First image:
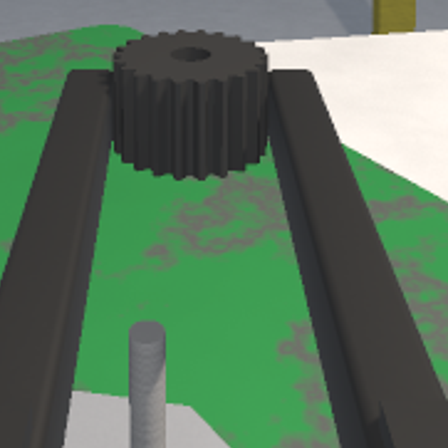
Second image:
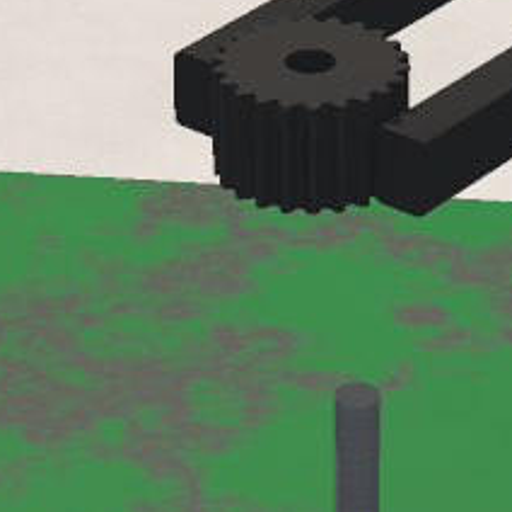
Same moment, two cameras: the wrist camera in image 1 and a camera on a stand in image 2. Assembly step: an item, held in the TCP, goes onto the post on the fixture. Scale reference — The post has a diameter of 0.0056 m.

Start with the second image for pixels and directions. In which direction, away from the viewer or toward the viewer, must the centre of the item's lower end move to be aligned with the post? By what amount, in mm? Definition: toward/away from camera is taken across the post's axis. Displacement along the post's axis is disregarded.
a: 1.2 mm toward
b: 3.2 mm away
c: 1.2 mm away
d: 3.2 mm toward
d
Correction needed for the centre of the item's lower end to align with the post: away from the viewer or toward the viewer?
Toward
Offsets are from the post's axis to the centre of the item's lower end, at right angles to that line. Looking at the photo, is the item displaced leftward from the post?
Yes
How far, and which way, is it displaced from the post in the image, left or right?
5.8 mm left
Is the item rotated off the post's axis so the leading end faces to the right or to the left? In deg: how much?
0 degrees
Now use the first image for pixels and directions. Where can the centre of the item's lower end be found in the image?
[190, 143]
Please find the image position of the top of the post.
[147, 331]
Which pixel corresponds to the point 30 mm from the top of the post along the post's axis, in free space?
[146, 144]
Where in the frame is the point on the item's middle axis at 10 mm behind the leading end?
[190, 79]
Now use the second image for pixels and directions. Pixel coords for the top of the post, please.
[357, 394]
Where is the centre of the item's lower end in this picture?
[310, 165]
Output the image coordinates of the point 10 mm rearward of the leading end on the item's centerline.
[310, 90]
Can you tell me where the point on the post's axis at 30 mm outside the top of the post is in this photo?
[359, 177]
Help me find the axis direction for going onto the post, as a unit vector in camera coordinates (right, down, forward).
[0.04, 0.87, 0.50]
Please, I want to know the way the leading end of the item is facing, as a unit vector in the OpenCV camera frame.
[0.04, 0.87, 0.50]
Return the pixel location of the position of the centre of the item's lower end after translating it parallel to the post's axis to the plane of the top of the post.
[309, 379]
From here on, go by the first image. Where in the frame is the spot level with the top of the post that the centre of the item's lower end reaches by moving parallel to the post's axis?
[189, 327]
